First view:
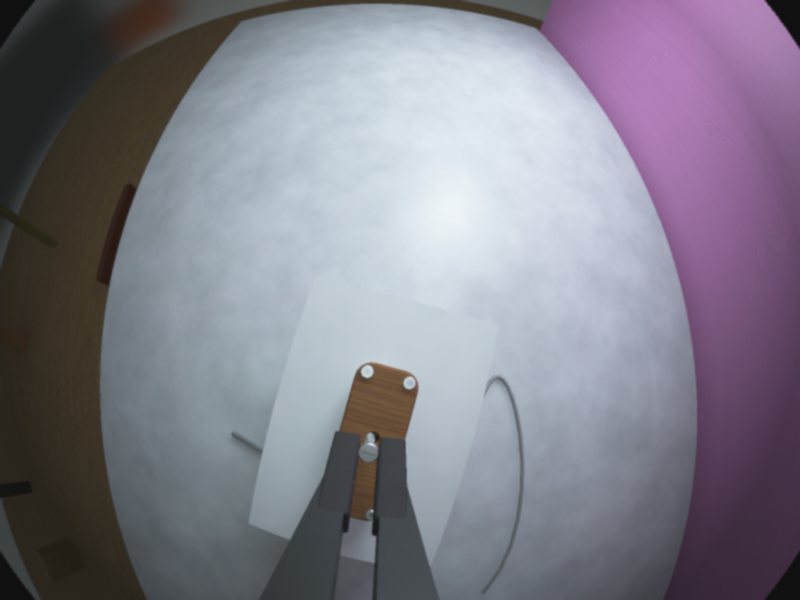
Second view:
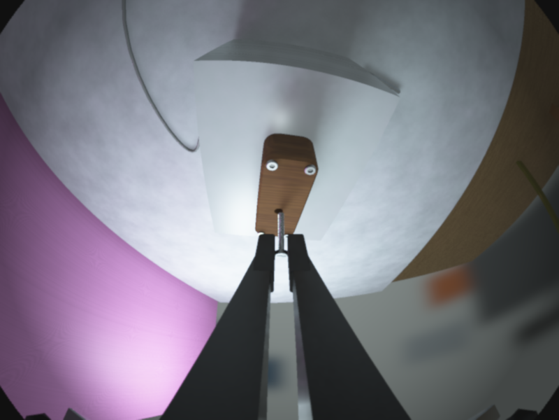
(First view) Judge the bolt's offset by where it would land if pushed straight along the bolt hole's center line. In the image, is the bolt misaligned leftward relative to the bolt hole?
Yes
